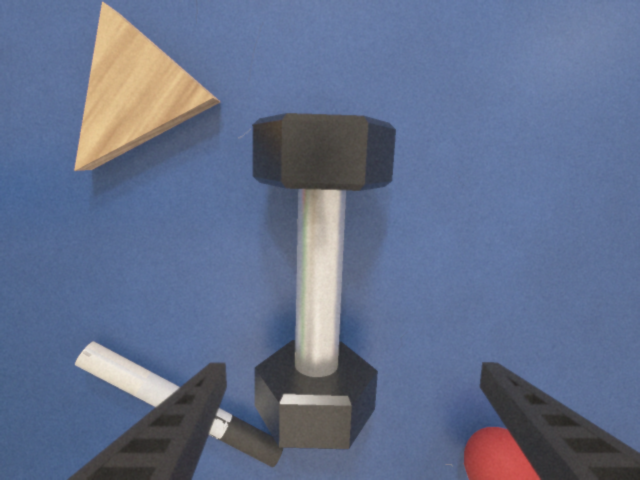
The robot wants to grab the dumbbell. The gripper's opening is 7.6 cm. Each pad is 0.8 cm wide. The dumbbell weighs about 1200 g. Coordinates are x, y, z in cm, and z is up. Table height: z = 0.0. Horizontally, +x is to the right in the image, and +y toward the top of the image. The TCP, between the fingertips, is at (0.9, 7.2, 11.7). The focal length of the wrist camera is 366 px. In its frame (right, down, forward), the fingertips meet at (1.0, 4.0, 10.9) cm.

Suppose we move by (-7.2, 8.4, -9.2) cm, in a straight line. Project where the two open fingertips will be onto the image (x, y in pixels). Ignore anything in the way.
(116, 112) and (270, 112)

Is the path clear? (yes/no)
no
